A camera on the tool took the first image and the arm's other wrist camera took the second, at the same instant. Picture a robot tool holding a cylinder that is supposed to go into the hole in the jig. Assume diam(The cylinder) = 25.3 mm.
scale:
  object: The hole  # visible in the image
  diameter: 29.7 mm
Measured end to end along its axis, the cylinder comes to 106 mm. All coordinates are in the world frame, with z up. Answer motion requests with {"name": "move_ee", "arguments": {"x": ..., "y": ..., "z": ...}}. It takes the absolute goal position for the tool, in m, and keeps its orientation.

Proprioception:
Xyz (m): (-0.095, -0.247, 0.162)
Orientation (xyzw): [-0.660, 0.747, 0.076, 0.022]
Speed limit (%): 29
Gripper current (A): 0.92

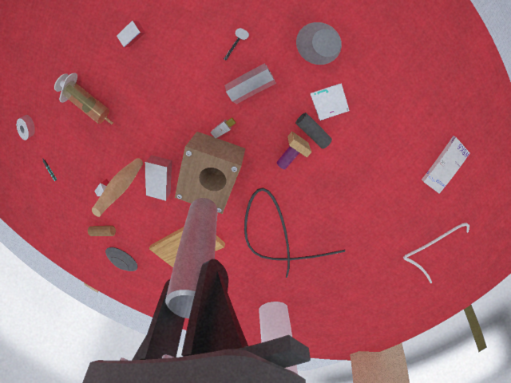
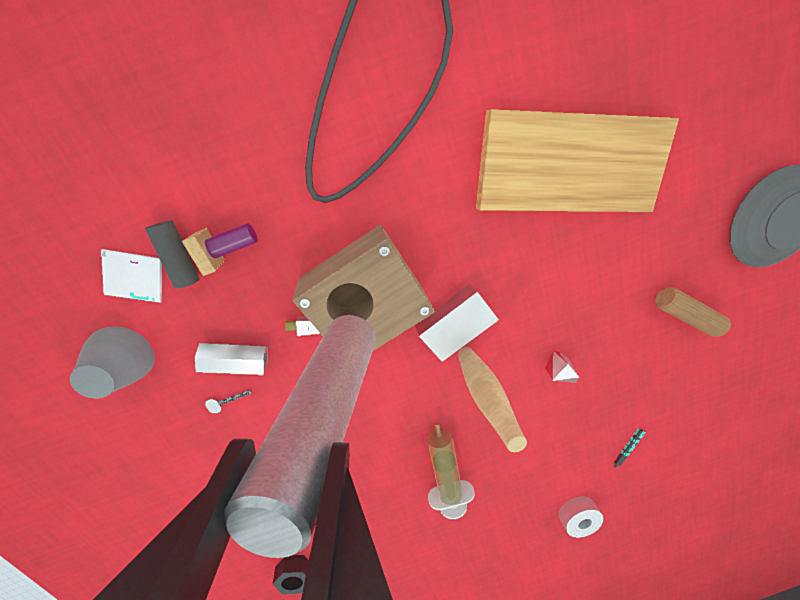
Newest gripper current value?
0.92 A
